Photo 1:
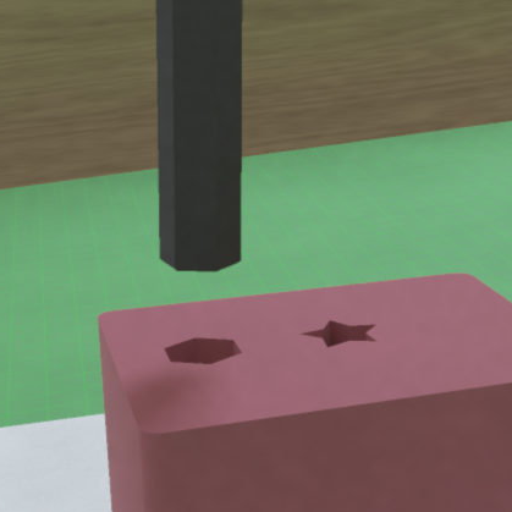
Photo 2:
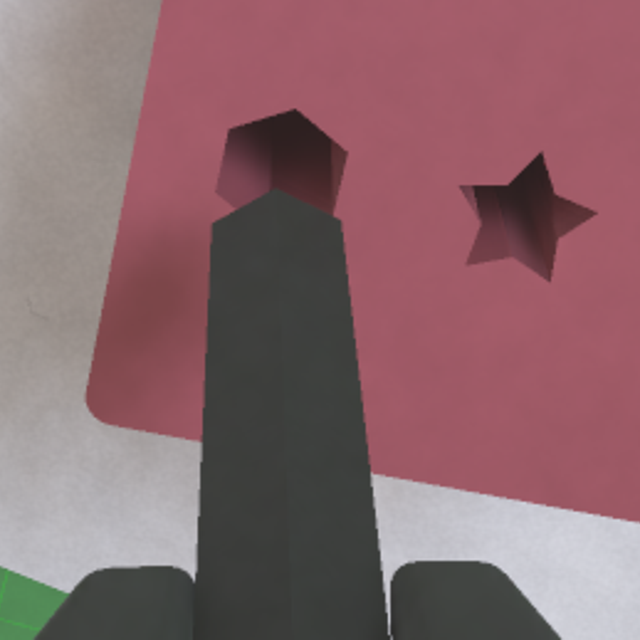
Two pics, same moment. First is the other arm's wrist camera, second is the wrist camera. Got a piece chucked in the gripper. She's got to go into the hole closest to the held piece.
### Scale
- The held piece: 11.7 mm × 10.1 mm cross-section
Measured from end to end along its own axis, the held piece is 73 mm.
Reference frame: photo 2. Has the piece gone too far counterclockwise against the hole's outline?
Yes

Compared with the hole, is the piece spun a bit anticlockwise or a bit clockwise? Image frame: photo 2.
anticlockwise

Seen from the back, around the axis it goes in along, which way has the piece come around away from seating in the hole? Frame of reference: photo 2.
Counterclockwise

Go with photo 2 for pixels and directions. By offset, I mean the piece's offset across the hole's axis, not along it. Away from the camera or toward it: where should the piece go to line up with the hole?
Toward it

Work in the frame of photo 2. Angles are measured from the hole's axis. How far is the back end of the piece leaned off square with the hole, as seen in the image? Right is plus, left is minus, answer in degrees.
2°

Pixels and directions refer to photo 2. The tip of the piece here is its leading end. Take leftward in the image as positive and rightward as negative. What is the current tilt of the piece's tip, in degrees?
2°
